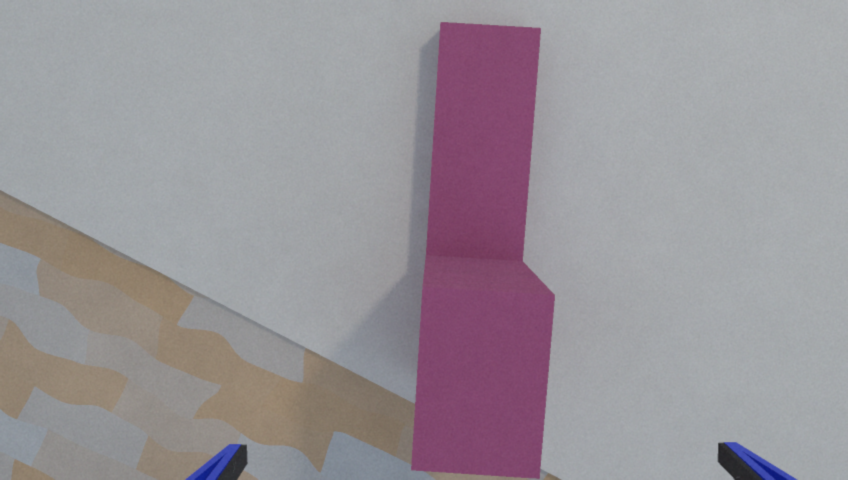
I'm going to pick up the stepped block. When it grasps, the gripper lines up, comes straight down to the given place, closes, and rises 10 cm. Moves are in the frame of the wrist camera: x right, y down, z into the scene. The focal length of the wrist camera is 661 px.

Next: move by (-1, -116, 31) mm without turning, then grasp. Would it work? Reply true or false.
false

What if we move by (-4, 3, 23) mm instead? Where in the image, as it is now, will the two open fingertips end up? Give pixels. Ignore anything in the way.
(257, 436) and (665, 434)

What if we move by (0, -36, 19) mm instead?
(267, 290) and (684, 287)
